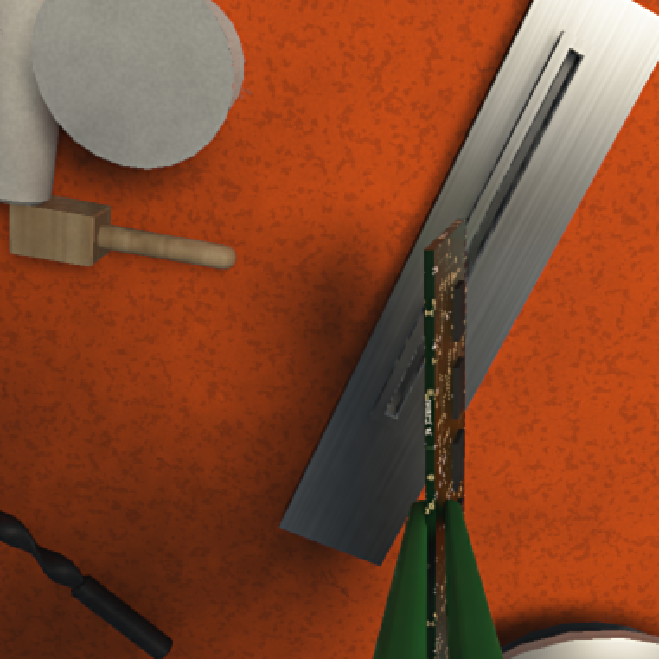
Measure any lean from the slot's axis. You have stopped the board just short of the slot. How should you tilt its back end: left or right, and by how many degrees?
Right, 9.1°
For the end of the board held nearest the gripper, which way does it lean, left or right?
left
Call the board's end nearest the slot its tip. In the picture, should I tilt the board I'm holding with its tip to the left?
Yes
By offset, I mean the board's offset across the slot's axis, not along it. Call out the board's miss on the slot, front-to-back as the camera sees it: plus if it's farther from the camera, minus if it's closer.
+30.0 mm
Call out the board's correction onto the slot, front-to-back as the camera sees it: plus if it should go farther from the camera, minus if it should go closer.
-30.0 mm
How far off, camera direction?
30.0 mm too far from the camera.
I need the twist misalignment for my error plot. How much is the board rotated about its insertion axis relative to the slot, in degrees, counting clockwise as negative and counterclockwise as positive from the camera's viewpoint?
26.4°
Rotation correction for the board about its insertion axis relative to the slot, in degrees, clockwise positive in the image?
+26.4
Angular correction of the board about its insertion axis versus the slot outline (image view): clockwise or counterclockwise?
clockwise
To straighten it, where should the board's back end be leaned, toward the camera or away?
It should be leaned away from the camera.
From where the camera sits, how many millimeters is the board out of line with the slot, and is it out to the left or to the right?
8.3 mm, to the left
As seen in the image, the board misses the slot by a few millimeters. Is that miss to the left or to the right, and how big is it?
To the left, 8.3 mm
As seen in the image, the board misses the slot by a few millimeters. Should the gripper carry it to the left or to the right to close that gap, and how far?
To the right, 8.3 mm
